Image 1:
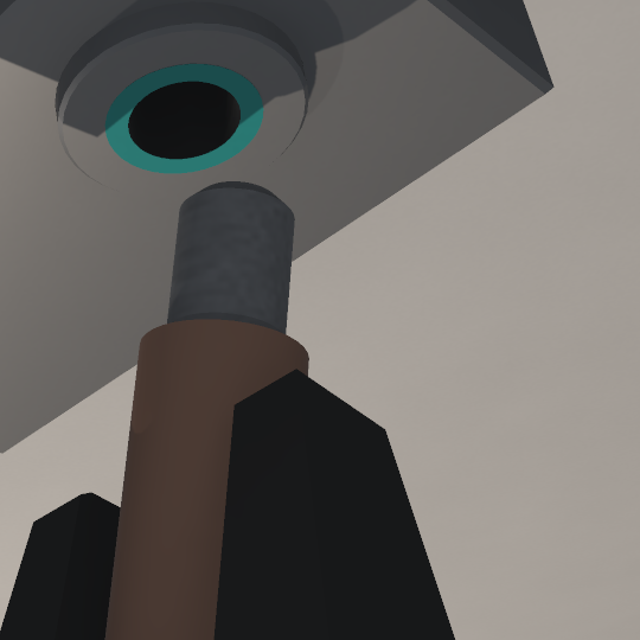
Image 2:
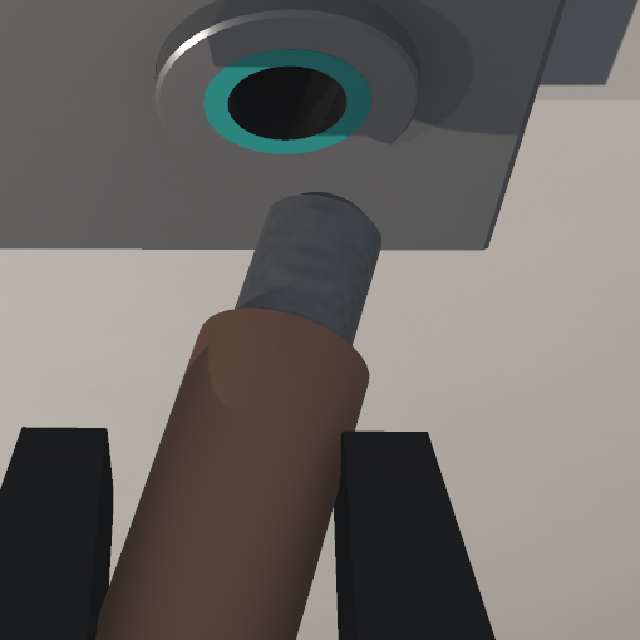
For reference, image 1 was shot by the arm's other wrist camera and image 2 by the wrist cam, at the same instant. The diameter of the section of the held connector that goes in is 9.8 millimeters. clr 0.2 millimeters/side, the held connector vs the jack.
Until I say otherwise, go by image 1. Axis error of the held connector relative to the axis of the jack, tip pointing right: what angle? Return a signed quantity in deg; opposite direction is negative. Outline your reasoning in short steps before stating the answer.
Tip at (238, 201)
30 mm back along its center line: (206, 544)
If it were straight, that would be at (299, 522)
The difference has a component of 96.4 px left
At about 13.22 px/mm, that's 96.4 / 13.22 = 7.3 mm
Its rear end leans asin(7.3 / 30) = 14° that way, so its tip points right
Answer: 14

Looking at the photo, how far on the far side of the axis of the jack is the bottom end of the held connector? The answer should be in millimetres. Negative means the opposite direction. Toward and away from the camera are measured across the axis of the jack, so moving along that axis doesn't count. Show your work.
Image 1: tip at (238, 201), jack at (184, 121)
Image 2: tip at (328, 218), jack at (287, 104)
Let g be the gap along the axis, d the offset away from image 1's camera, and s the offset to the right in image 1
s ≈ 3.4 mm
In image 1 it looks 7.4 mm out along the axis: 0.75 g + 0.66 d - 0.01 s = 7.4
In image 2 it looks 3.3 mm across the axis (right is positive): -0.65 d + 0.76 s = 3.3
Solving: g = 10.9 mm, d = -1.1 mm
Answer: -1.1

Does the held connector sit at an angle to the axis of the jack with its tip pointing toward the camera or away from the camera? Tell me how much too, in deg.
toward, 8°
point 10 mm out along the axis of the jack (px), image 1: (199, 209)
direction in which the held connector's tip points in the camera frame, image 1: [0.10, -0.94, 0.33]
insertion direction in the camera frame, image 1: [-0.13, -0.87, 0.48]
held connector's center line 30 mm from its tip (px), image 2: (225, 541)
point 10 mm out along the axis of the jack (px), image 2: (288, 202)
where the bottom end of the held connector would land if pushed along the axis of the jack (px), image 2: (325, 113)
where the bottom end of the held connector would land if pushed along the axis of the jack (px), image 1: (220, 106)

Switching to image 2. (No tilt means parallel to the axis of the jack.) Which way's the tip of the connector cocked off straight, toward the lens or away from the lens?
Away
